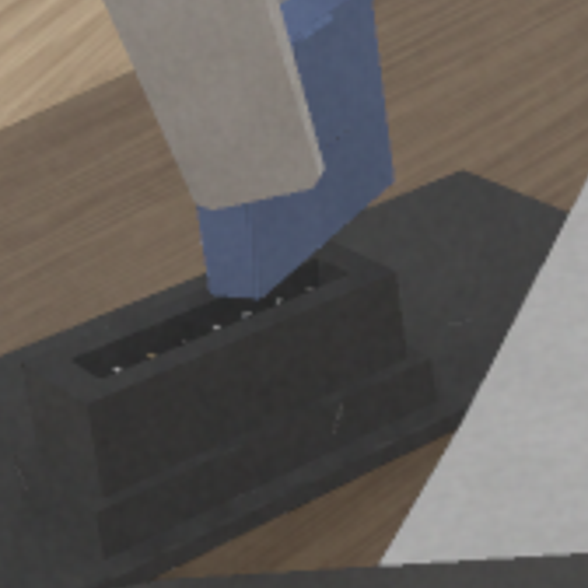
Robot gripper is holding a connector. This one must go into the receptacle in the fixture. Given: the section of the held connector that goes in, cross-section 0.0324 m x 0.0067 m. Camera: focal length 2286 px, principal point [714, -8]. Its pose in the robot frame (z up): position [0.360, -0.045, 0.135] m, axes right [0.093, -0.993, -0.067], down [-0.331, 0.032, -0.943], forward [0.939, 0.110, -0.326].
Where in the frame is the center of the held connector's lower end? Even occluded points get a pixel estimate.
[307, 236]

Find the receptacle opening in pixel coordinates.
[214, 315]

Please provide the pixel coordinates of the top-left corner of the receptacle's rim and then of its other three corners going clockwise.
[68, 359], [317, 257], [351, 273], [100, 379]

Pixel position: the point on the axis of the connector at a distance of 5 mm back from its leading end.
[301, 196]

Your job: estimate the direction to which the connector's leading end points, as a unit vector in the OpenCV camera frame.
[0.07, 0.94, 0.33]

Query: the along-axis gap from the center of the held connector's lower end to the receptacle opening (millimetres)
5.2 mm

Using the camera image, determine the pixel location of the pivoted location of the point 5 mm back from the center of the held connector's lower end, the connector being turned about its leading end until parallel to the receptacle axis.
[301, 196]

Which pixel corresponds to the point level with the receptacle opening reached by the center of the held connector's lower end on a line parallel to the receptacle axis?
[312, 276]

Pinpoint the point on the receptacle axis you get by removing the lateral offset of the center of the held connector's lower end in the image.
[208, 274]

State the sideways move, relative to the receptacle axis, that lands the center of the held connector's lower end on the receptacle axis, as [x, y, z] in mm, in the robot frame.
[-9.6, 8.9, 0.0]

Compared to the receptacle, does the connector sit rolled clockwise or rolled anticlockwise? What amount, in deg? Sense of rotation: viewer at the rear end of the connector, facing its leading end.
Anticlockwise, 27°

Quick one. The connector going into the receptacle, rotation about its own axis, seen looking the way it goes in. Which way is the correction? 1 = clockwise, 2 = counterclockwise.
1

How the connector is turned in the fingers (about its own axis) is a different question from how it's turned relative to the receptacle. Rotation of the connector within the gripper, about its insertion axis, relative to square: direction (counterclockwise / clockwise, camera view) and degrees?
clockwise, 18°

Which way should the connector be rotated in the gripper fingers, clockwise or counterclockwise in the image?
Counterclockwise

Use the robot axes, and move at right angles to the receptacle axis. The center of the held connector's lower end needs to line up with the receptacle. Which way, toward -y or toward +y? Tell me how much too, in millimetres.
+y, 8.9 mm

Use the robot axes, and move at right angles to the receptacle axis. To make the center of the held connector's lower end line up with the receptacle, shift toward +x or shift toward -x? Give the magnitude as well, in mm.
-x, 9.6 mm

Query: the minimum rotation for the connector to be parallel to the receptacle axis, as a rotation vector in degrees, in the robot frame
[0, 0, 0]

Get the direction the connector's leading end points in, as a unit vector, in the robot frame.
[0.00, 0.00, -1.00]

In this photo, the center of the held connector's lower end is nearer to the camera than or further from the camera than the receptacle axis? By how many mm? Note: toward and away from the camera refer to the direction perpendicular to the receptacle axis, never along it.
Further, 6.1 mm

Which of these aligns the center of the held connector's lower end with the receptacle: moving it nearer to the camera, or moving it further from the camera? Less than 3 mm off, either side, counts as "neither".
Nearer

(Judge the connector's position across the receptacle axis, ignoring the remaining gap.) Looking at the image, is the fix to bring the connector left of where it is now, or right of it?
The fix is to bring it left.

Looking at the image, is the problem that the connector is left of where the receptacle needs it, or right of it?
It's right of it.

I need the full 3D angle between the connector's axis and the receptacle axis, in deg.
0°
